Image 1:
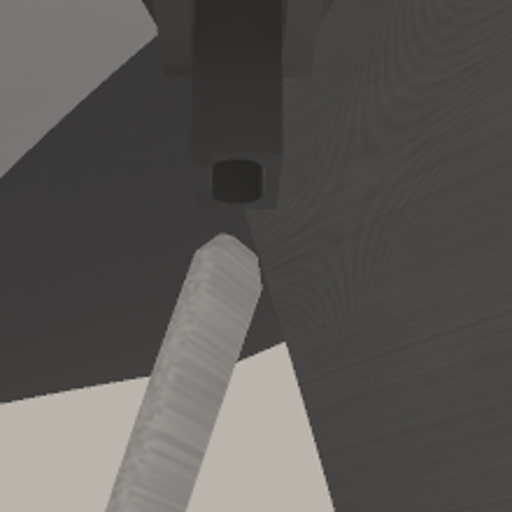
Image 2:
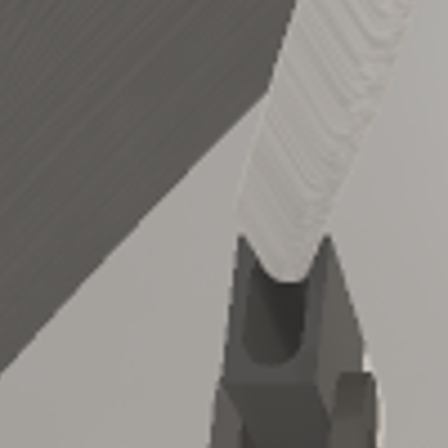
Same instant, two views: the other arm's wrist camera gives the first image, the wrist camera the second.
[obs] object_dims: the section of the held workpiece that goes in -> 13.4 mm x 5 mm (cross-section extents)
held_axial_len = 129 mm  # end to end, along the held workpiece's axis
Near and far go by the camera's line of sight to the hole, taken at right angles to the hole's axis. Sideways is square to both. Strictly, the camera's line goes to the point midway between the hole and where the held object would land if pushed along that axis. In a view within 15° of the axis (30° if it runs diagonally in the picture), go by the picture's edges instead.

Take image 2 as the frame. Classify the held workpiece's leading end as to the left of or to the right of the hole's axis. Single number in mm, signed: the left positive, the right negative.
-1.7
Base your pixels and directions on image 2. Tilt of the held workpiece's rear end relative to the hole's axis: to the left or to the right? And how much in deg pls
right, 15.3 degrees
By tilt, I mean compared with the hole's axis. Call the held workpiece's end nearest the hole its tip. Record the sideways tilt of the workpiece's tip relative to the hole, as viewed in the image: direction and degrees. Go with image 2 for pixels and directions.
Left, 15.3°
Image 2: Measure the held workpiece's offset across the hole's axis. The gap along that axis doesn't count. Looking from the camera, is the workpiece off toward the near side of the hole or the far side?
Far side
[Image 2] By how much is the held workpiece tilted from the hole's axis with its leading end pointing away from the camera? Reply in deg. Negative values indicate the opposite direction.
+9.4
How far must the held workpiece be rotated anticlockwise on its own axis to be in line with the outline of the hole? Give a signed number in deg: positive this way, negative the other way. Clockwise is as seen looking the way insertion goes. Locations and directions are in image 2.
-34.7
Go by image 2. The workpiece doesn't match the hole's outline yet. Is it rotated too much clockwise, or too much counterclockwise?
It's rotated too much counterclockwise.
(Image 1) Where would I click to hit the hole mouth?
(236, 182)
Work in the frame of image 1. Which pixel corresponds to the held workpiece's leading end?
(238, 246)
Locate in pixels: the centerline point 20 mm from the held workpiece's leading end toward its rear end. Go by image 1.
(193, 373)
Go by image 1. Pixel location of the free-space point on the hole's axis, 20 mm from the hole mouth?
(236, 315)
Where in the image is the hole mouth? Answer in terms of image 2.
(276, 307)
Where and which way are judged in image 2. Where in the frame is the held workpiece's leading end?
(266, 247)
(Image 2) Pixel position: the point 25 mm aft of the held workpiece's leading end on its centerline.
(298, 160)
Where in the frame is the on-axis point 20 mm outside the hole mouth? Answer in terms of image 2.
(246, 238)
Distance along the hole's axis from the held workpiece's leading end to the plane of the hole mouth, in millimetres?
8.3 mm
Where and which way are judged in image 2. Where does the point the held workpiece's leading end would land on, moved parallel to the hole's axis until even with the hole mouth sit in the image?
(277, 276)
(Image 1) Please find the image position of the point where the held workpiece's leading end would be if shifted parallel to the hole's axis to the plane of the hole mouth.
(238, 194)
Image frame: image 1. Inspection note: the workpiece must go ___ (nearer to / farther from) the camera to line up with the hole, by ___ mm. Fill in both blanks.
Nearer to, 4.4 mm
